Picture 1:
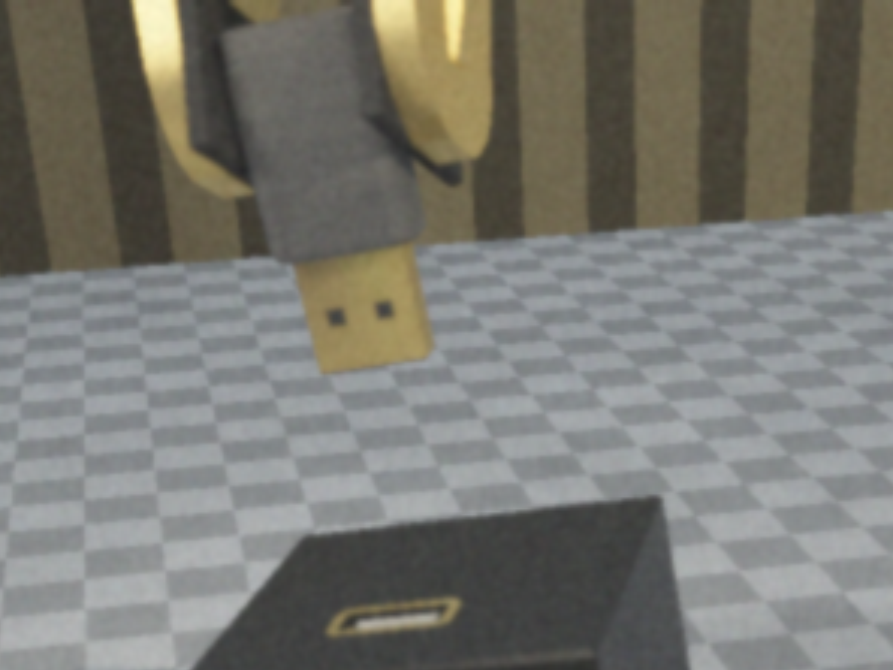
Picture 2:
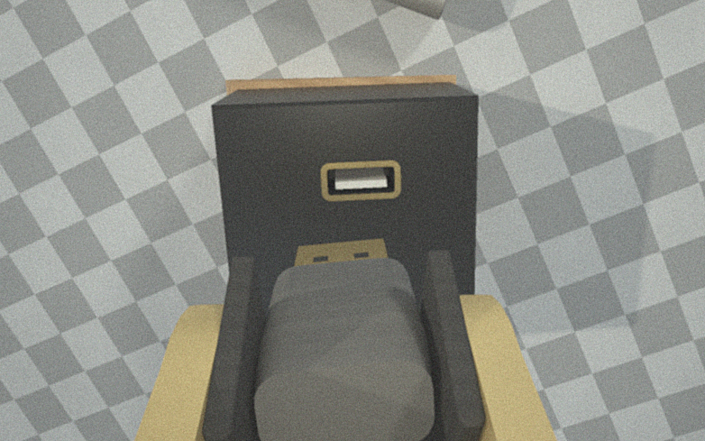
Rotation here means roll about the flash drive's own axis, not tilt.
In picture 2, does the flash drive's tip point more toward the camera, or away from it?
Away
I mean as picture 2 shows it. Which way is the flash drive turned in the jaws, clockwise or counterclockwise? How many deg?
Counterclockwise, 4°
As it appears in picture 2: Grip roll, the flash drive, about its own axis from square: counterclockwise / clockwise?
Counterclockwise
